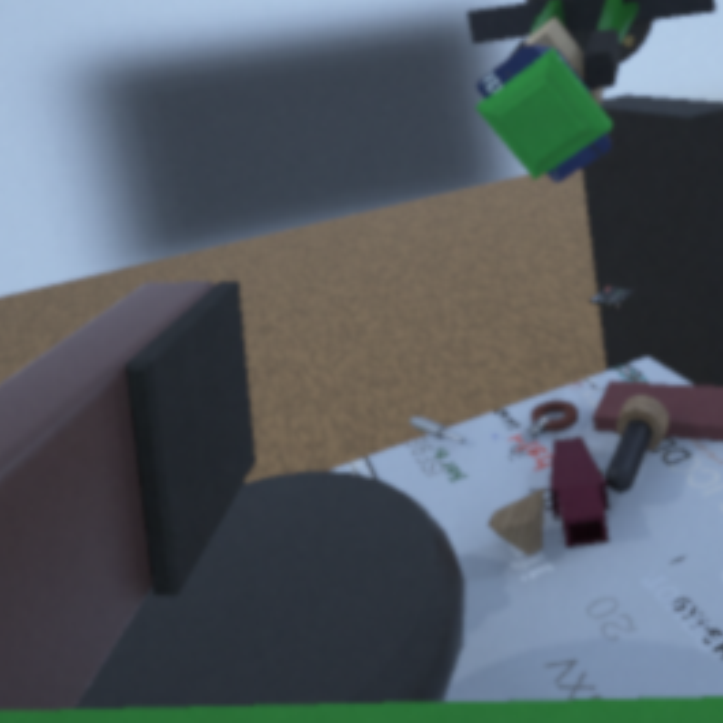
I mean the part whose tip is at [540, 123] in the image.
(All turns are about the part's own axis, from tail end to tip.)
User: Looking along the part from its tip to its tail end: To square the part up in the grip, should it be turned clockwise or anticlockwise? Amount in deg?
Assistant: Clockwise, 30°
